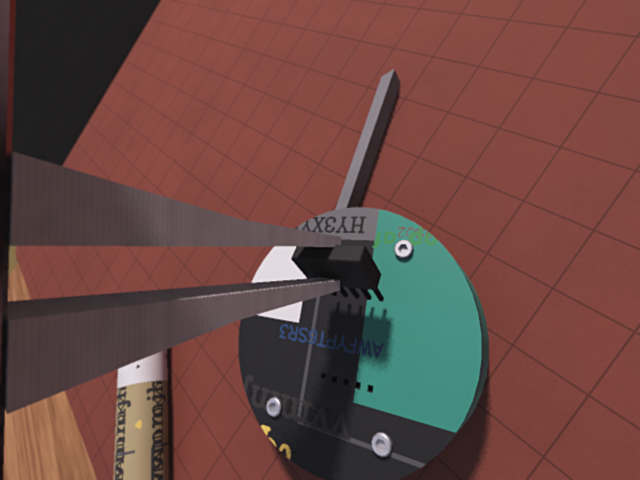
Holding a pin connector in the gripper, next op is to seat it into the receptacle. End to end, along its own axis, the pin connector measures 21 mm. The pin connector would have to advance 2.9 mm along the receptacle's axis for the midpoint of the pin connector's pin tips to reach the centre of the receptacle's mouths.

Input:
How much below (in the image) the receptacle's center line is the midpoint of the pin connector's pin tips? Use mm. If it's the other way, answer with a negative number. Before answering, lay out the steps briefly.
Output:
Leading end at [357, 296], receptacle at [345, 382]
Gap along the axis ≈ 2.9 mm
Pushed straight in, it lands at [361, 298]
Its miss has a component of 85.0 px up in the image
Scale that way ≈ 3.81 px/mm
Offset = 85.0 / 3.81 = 22.3 mm
Answer: -22.3

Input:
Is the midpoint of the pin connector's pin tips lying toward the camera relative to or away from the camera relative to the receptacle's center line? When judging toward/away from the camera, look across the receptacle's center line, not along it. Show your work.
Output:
Leading end at [357, 296], receptacle at [345, 382]
Gap along the axis ≈ 2.9 mm
Pushed straight in, it lands at [361, 298]
Its miss has a component of 11.4 px toward the camera
Scale that way ≈ 3.36 px/mm
Offset = 11.4 / 3.36 = 3.4 mm
Answer: toward

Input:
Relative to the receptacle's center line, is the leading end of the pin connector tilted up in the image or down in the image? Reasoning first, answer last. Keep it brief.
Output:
Leading end at [357, 296]
20 mm back along its center line: [327, 254]
If it were straight, that would be at [321, 284]
The difference has a component of 31.3 px up in the image
At about 4.31 px/mm, that's 31.3 / 4.31 = 7.3 mm
Its back end leans asin(7.3 / 20) = 21° that way, so its leading end points down in the image
Answer: down
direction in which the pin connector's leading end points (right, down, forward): [0.42, 0.60, 0.68]
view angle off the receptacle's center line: 26 degrees
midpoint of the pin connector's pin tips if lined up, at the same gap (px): [340, 383]
